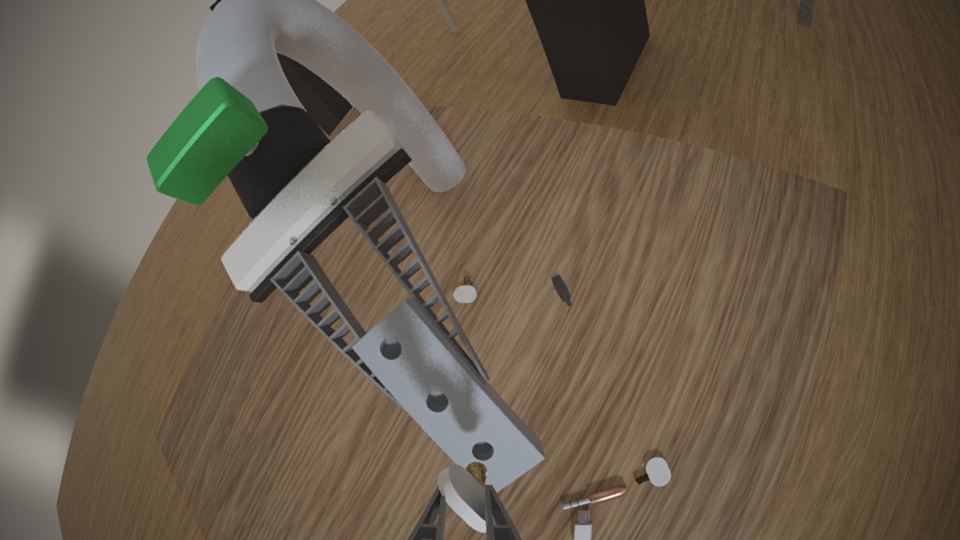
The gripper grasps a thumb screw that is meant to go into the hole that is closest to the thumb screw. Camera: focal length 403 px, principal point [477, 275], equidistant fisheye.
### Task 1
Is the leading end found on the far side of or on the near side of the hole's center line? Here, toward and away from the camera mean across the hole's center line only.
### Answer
Near side
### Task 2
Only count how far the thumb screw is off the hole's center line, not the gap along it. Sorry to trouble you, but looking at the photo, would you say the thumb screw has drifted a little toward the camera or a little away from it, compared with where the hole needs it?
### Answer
toward
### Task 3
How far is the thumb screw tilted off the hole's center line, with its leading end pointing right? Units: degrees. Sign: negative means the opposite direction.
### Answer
+4
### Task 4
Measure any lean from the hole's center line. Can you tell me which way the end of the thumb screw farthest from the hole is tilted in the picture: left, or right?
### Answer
Left
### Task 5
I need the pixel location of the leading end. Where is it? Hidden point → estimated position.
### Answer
[476, 470]
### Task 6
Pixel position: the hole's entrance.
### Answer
[482, 451]
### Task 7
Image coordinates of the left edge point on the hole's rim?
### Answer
[471, 450]
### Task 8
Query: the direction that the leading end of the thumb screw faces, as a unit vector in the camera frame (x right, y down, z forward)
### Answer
[0.10, -0.01, 0.99]
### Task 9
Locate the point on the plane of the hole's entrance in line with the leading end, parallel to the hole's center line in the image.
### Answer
[478, 448]
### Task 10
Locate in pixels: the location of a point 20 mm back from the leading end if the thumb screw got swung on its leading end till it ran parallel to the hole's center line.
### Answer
[474, 493]
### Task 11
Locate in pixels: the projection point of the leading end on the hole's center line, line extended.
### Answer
[481, 473]
